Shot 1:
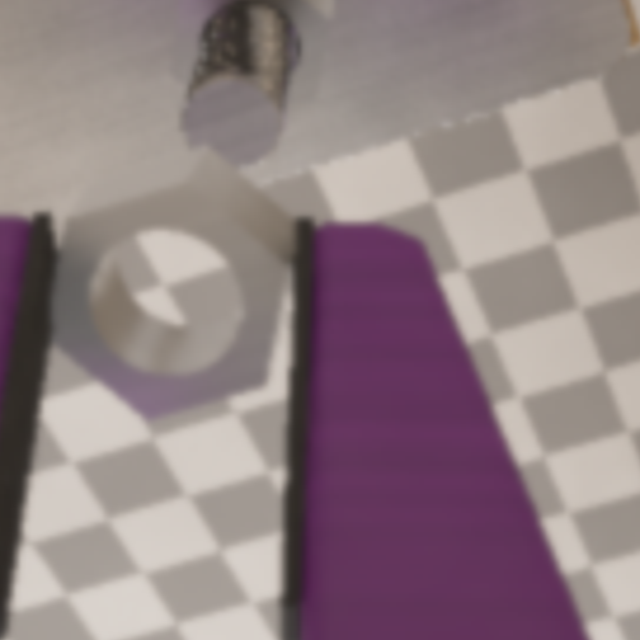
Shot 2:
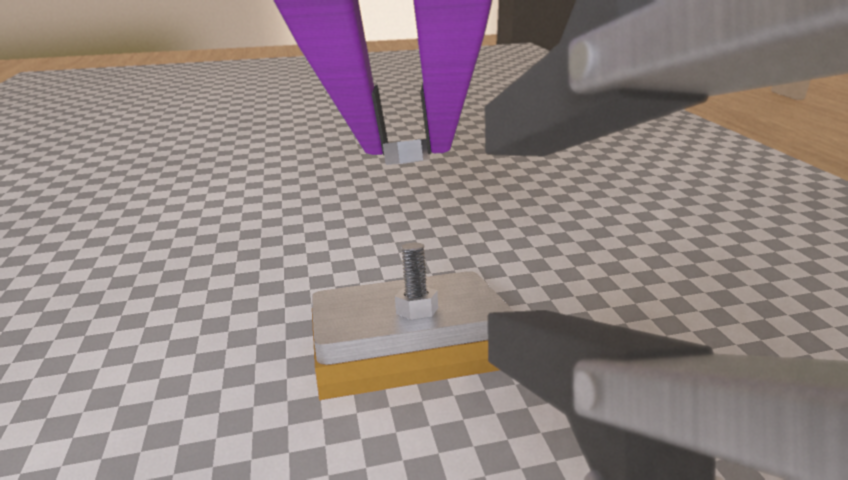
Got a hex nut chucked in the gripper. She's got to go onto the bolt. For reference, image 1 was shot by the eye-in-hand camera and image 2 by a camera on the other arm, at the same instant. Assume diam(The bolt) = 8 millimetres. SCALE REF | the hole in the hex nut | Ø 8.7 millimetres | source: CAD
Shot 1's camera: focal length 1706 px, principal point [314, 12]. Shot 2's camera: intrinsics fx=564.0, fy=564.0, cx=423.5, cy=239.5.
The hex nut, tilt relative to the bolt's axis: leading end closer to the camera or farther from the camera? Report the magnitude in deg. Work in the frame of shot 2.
closer, 6°

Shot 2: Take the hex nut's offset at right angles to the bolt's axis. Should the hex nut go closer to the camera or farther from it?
Closer

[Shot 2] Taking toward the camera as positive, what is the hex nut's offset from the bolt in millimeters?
-2.7 mm

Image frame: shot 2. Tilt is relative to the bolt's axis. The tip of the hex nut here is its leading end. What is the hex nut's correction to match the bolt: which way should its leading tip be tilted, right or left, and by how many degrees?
Left, 3 degrees

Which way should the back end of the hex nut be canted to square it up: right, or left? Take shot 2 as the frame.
It should be canted right.
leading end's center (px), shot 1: [188, 258]
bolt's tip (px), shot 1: [231, 124]
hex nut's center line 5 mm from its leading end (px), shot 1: [172, 291]
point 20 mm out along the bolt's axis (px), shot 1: [203, 244]
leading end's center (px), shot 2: [408, 162]
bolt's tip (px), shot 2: [412, 245]
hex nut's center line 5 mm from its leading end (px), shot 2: [406, 146]
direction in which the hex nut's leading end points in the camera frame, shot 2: [0.12, 0.98, 0.17]
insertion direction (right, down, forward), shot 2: [0.06, 0.96, 0.27]
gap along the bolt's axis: 27.3 mm
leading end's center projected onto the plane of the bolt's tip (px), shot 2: [413, 243]
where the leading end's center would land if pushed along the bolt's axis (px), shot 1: [230, 91]
